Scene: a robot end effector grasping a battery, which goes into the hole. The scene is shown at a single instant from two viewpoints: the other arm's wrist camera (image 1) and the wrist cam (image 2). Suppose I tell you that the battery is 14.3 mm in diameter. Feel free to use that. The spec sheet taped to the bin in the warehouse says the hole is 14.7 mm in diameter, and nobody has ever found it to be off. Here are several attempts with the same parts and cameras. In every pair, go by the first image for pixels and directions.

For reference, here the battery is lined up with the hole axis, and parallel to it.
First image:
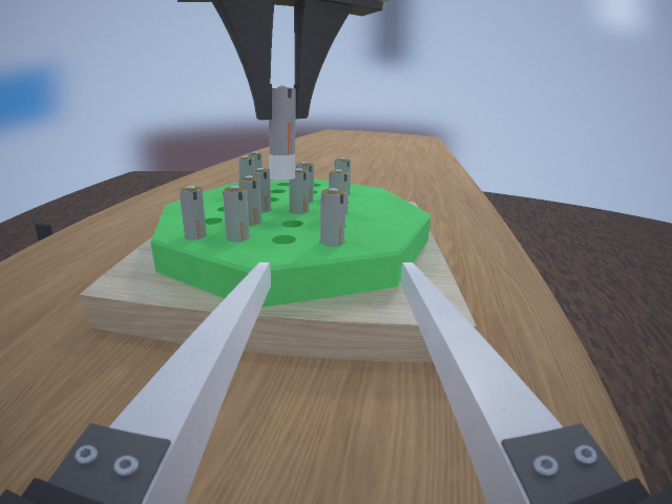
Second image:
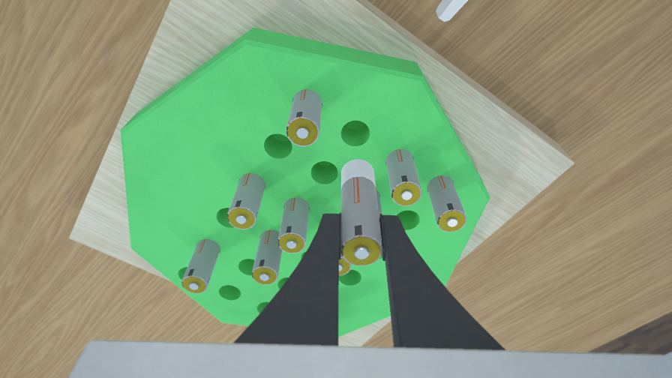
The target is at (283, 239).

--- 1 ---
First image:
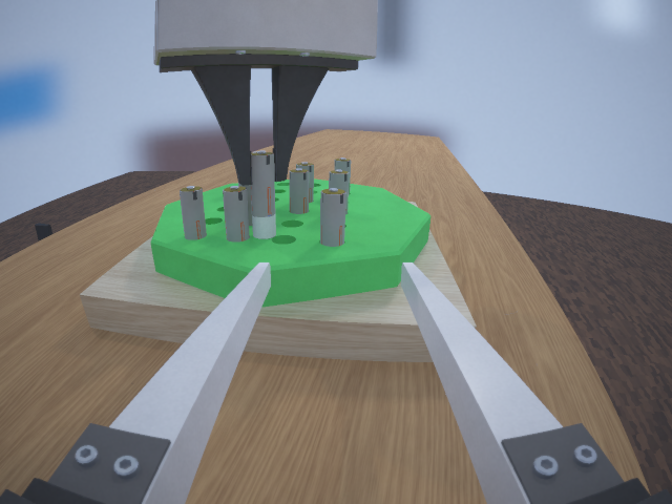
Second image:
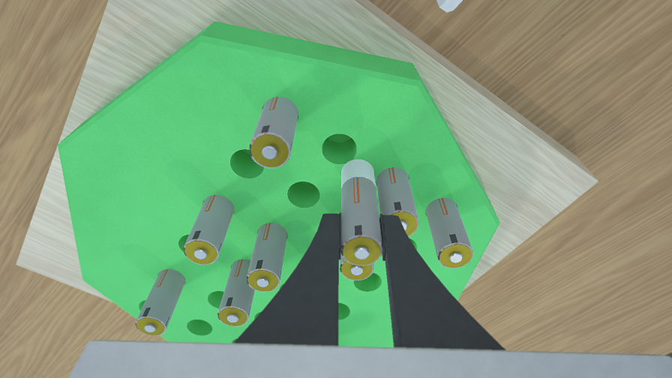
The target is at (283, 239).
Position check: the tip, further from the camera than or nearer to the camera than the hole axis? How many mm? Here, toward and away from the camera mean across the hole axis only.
8 mm further
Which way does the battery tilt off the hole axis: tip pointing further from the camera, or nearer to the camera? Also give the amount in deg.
0 degrees
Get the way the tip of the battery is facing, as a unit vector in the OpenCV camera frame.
[-0.03, 0.92, 0.40]

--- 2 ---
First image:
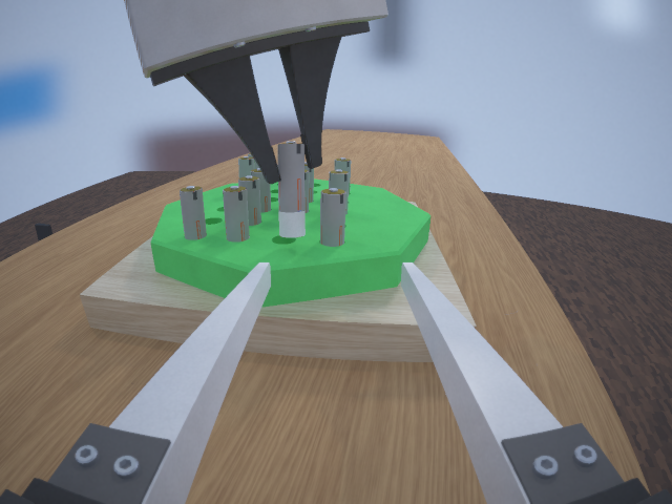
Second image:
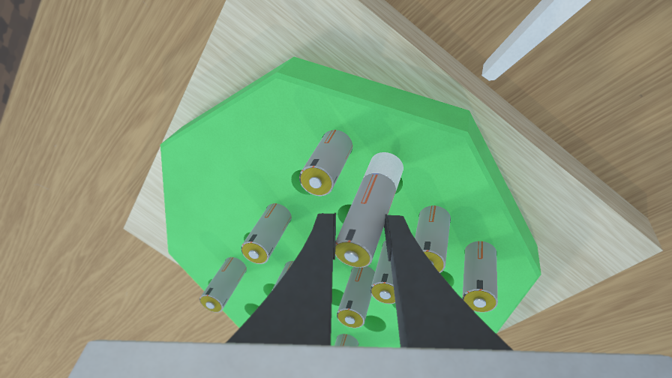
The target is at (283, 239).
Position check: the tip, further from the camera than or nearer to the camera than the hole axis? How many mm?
13 mm nearer
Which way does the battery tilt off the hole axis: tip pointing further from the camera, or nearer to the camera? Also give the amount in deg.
9 degrees nearer
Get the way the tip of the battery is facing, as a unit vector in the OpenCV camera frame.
[0.00, 0.97, 0.26]

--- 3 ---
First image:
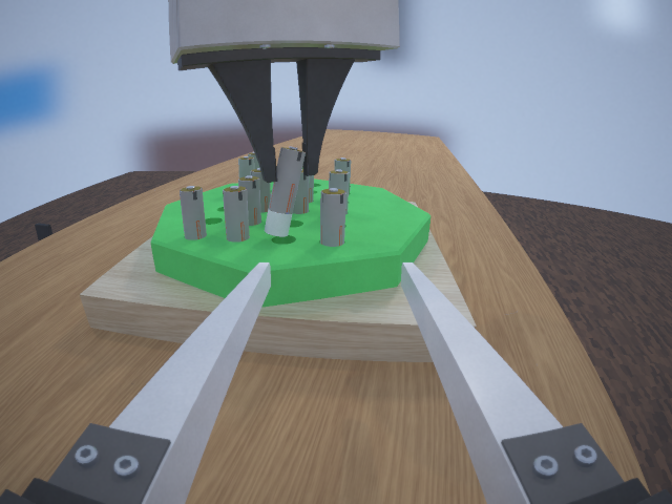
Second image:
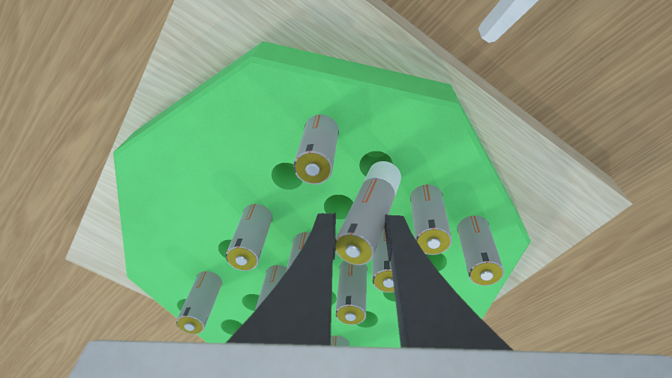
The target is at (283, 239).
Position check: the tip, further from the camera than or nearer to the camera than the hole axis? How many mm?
1 mm further
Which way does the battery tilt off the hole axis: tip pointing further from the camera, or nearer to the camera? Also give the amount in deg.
5 degrees nearer
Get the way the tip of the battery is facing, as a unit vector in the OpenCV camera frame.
[-0.23, 0.93, 0.28]

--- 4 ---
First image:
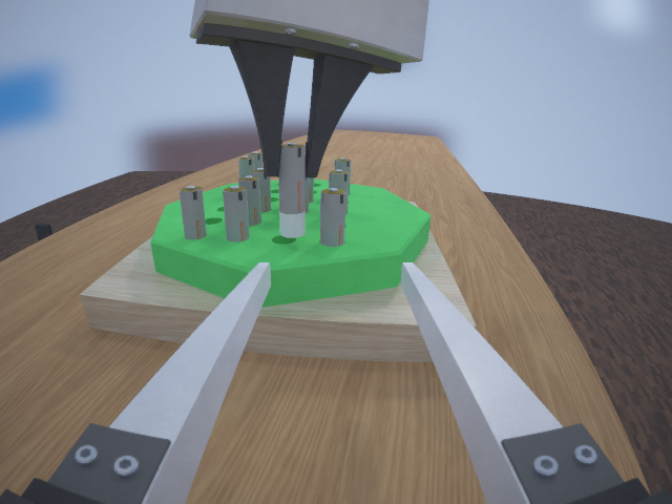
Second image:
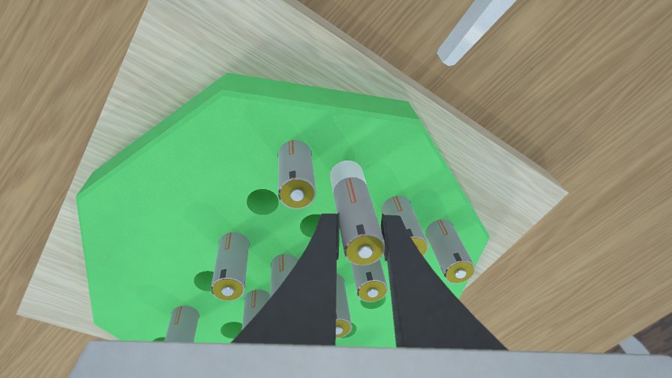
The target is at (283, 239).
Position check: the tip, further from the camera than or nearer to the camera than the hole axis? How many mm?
7 mm nearer
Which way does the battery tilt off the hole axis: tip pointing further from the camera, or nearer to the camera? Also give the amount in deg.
0 degrees
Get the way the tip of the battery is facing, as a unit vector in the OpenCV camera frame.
[-0.03, 0.92, 0.40]

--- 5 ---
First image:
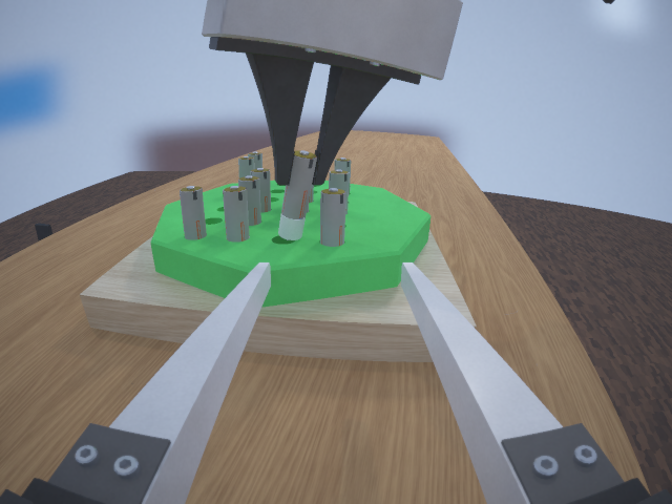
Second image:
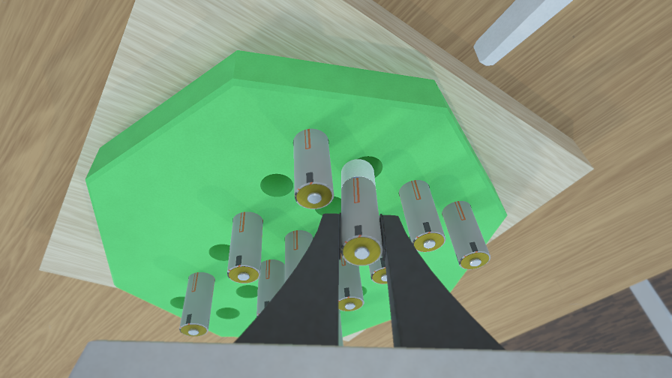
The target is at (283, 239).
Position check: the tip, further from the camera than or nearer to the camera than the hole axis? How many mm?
2 mm further
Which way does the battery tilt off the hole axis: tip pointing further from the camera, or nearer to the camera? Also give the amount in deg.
8 degrees further
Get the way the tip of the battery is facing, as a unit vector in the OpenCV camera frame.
[-0.20, 0.84, 0.50]
